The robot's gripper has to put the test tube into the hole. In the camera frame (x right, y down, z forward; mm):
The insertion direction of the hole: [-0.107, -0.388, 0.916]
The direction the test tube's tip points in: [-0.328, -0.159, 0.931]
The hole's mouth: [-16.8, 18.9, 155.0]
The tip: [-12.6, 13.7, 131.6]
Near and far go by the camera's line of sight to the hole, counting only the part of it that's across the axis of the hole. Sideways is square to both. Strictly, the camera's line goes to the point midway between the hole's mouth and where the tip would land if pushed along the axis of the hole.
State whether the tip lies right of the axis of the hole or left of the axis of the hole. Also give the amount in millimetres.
right, 1.9 mm
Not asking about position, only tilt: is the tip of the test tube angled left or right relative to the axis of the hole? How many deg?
left, 13.0°
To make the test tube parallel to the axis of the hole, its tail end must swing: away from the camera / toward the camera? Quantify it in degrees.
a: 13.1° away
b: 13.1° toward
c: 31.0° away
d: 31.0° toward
a
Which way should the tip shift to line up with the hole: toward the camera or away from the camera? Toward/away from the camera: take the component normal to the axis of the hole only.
away
